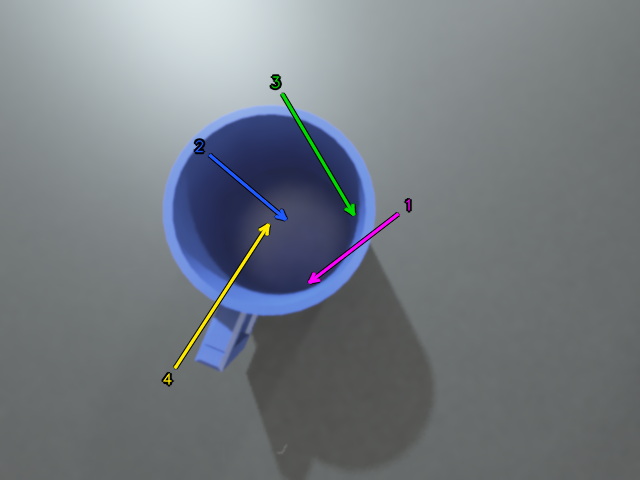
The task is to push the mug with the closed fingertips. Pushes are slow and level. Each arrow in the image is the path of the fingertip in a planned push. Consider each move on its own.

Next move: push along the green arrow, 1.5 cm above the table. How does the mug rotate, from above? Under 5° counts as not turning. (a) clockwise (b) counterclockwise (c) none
a

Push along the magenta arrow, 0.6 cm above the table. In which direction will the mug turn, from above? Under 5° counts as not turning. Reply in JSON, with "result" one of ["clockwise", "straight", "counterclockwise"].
{"result": "clockwise"}
